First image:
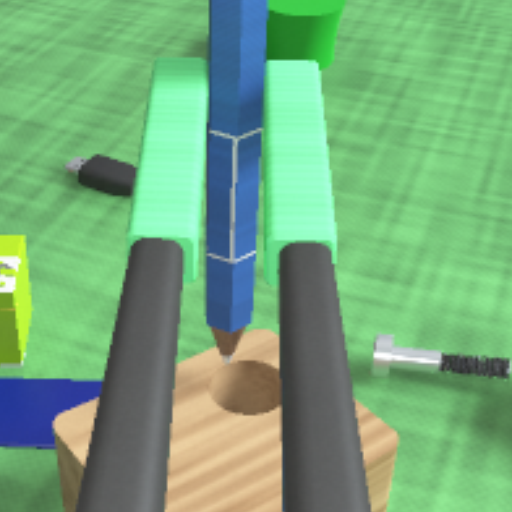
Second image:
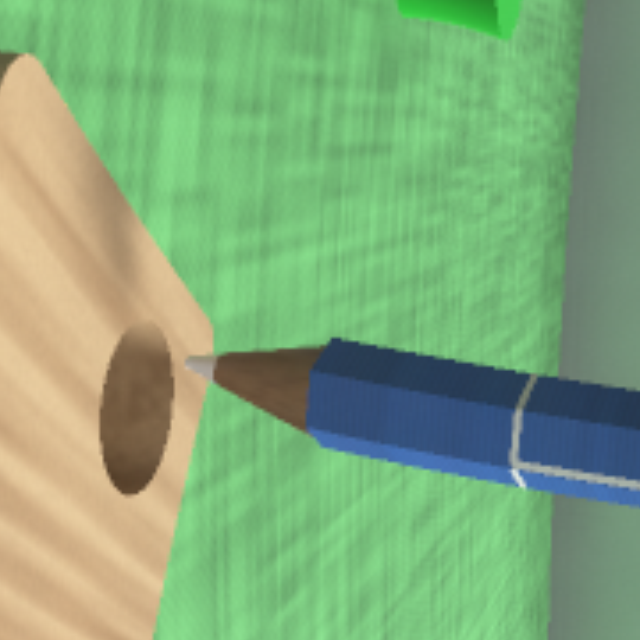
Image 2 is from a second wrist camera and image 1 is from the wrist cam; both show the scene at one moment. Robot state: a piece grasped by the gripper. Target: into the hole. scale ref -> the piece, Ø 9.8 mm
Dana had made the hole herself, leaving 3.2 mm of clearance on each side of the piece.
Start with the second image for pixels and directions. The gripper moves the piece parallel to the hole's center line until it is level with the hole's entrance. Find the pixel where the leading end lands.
x=140, y=353

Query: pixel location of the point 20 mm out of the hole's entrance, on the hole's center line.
x=344, y=441

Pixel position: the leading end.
x=187, y=361

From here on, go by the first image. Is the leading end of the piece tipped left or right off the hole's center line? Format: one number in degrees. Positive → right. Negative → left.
0

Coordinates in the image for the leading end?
x=226, y=362

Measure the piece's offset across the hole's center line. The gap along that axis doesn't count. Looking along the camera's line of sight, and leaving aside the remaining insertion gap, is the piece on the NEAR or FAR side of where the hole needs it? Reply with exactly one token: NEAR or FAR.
FAR

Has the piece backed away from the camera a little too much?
Yes

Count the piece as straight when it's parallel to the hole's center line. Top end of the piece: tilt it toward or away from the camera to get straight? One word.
away

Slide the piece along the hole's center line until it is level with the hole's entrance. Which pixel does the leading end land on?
x=226, y=379

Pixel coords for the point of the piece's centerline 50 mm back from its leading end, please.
x=232, y=165

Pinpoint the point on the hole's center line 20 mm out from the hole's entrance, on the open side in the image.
x=251, y=311

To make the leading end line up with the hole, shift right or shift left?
Right

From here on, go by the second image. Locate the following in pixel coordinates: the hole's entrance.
x=138, y=407

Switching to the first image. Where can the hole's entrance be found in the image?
x=248, y=387

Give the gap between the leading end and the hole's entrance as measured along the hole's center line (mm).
4.7 mm

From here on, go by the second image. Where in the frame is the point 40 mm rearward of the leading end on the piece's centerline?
x=621, y=446
